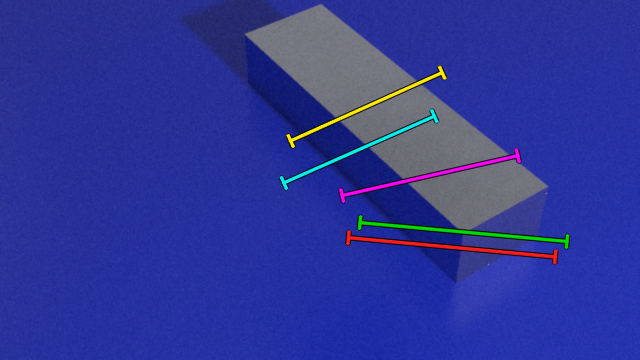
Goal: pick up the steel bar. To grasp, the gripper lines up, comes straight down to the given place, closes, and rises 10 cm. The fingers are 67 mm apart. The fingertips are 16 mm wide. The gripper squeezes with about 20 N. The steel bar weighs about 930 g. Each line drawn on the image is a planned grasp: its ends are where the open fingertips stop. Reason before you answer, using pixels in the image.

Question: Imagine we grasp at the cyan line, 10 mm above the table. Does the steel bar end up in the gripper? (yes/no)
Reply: Open fingertips: [283, 182] and [434, 116]
Way in: clear.
The fingers overlap it by 14 mm from their tips.
Width at the pads: 37 mm
Once gripped, the pads press on it head-on.
Weight: about 930 g
Center of mass: [381, 128], 3 mm horizontally from the middle of where it's gripped
The pads can hold that.
Answer: yes
